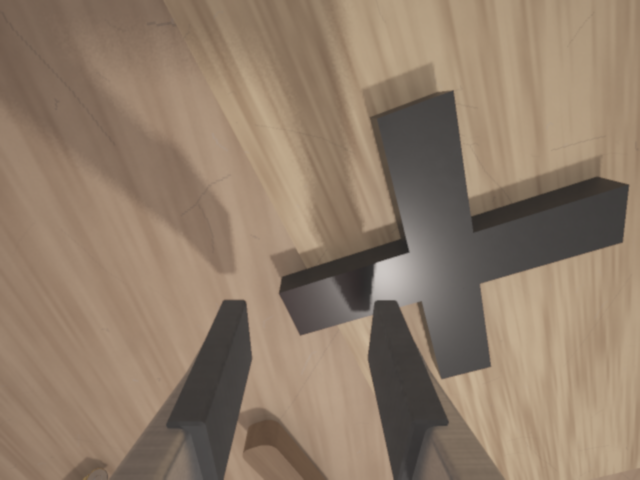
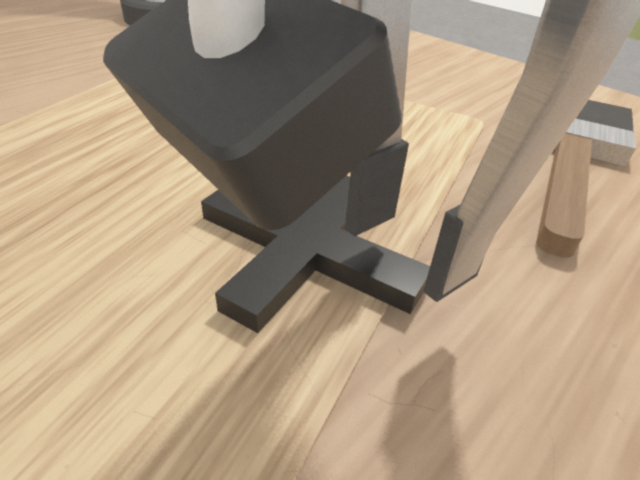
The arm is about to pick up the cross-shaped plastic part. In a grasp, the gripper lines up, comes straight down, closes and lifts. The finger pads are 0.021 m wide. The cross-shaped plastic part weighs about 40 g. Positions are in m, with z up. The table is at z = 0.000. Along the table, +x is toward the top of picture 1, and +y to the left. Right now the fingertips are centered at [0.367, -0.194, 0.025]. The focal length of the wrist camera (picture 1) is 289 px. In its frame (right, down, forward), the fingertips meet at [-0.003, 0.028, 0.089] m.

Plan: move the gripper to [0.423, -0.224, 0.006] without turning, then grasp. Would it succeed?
Yes
